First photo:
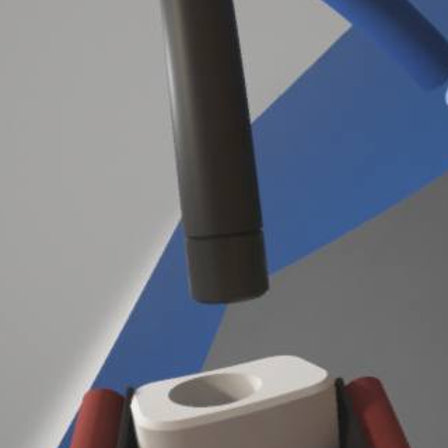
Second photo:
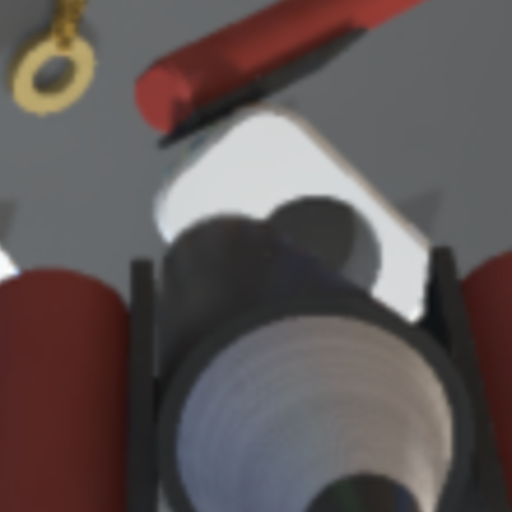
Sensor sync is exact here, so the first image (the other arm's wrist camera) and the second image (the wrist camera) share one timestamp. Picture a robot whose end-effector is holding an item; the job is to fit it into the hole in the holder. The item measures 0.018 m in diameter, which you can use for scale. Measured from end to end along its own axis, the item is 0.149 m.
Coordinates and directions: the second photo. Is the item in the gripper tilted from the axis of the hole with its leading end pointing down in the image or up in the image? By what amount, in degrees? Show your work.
Leading end at (228, 276)
50 mm back along its center line: (248, 315)
If it were straight, that would be at (241, 337)
The difference has a component of 22.1 px up in the image
At about 9.3 px/mm, that's 22.1 / 9.3 = 2.4 mm
Its tail end leans asin(2.4 / 50) = 3° that way, so its leading end points down in the image
=> Down, 3 degrees

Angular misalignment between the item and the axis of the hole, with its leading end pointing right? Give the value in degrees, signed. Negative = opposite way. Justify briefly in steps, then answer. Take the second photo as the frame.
Leading end at (228, 276)
50 mm back along its center line: (248, 315)
If it were straight, that would be at (241, 337)
The difference has a component of 7.4 px right
At about 9.96 px/mm, that's 7.4 / 9.96 = 0.7 mm
Its tail end leans asin(0.7 / 50) = 1° that way, so its leading end points left
=> -1
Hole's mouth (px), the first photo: (214, 388)
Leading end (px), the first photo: (230, 296)
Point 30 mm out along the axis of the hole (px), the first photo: (194, 249)
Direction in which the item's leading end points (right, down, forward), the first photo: [0.11, 0.98, -0.14]
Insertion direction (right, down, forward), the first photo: [0.14, 0.97, -0.18]
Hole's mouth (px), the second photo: (314, 259)
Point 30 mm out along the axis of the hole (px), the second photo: (334, 286)
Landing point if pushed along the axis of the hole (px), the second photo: (224, 260)
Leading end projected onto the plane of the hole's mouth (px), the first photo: (240, 368)
